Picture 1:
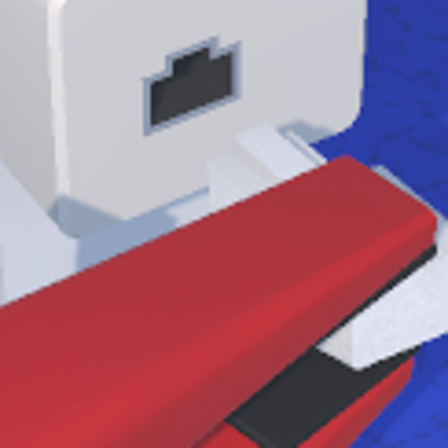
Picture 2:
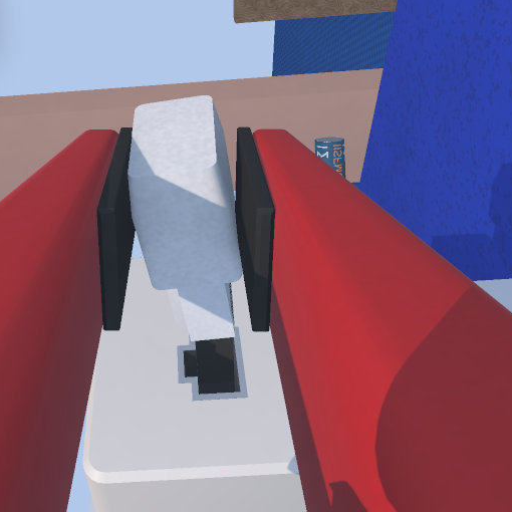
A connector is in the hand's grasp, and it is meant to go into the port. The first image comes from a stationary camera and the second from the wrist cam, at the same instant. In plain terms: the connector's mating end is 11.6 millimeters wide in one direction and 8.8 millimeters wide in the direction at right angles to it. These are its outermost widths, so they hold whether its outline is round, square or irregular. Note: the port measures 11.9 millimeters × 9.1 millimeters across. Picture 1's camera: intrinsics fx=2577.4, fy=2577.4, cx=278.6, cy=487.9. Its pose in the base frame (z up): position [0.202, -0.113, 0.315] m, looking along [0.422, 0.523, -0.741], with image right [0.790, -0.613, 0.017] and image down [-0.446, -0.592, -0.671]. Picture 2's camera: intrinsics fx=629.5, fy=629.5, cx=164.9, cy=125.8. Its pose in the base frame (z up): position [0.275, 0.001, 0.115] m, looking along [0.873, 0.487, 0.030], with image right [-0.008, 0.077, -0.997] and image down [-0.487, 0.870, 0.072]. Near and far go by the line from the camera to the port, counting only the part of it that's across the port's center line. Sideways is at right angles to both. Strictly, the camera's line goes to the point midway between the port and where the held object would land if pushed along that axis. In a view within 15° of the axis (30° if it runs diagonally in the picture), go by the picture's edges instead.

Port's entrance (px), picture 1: (191, 89)
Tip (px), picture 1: (248, 167)
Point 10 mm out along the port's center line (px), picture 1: (235, 133)
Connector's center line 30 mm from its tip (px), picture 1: (392, 293)
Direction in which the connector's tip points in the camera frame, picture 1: [-0.54, -0.55, 0.64]
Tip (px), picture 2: (211, 308)
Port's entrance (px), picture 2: (216, 361)
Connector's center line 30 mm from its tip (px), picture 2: (177, 156)
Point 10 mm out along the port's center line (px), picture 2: (214, 324)
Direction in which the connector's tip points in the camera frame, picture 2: [0.19, 0.81, 0.55]
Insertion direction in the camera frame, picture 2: [0.08, 0.83, 0.56]
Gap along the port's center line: 0.0165 m
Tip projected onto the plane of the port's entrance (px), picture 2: (215, 373)
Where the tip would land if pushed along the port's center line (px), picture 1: (176, 92)
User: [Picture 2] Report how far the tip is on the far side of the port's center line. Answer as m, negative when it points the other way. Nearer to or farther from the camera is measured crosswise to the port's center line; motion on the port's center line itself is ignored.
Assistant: -0.0022
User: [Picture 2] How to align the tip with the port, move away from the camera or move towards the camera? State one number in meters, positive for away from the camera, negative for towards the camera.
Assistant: 0.0022
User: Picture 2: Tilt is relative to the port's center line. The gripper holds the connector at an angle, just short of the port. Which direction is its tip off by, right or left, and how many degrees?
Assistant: Right, 6 degrees
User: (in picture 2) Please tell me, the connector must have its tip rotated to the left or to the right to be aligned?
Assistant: To the left.
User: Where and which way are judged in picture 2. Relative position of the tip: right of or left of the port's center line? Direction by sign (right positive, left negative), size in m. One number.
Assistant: -0.0003
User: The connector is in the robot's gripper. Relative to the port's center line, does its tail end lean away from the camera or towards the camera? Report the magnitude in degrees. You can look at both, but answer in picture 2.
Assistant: 0 degrees
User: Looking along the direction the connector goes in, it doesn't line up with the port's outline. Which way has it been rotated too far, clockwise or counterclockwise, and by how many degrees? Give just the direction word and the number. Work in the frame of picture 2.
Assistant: clockwise 2
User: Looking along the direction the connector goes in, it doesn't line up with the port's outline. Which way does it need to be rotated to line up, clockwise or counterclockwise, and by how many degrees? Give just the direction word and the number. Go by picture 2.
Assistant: counterclockwise 2
